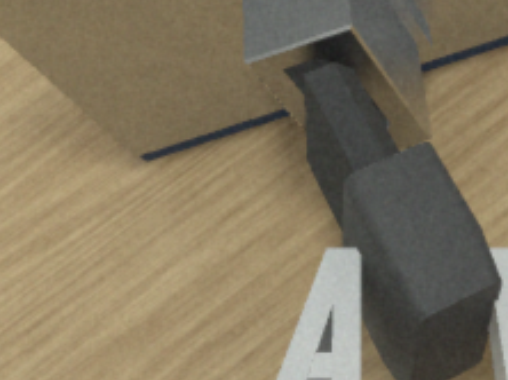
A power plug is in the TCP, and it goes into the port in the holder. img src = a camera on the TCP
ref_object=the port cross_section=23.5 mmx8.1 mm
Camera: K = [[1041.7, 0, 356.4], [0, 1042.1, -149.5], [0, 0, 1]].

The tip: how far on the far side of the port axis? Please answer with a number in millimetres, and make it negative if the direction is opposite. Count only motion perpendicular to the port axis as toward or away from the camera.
-1.5
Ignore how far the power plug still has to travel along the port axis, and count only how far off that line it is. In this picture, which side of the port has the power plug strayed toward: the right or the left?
It has strayed toward the left.
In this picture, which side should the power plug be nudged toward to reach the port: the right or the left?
It should be nudged toward the right.
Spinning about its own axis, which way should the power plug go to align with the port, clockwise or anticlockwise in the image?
It should go anticlockwise.
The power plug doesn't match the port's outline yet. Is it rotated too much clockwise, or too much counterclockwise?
It's rotated too much clockwise.
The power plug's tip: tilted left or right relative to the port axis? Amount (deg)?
Left, 20.8°
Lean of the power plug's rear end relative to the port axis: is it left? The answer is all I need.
No
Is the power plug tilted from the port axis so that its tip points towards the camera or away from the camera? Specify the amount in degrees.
Towards, 3.3°
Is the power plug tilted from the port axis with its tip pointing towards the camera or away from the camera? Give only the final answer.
Towards
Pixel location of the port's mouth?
[343, 103]
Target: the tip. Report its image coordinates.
[328, 109]
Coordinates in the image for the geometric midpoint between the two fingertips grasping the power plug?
[422, 268]
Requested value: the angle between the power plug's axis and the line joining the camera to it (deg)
61.6°
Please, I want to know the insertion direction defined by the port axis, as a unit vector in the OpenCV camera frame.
[-0.09, -0.67, 0.74]
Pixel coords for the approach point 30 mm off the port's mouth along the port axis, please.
[363, 312]
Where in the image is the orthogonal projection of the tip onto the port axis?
[344, 113]
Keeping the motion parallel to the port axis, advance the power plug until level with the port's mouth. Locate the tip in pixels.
[327, 99]
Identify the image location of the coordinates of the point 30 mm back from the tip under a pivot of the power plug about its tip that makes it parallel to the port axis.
[345, 323]
